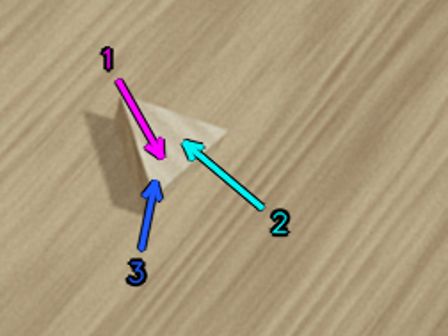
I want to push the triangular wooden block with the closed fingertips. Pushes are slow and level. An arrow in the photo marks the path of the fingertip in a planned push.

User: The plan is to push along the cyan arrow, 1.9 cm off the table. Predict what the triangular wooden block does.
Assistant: It slides, and turns counterclockwise by about 25° (seen from above).
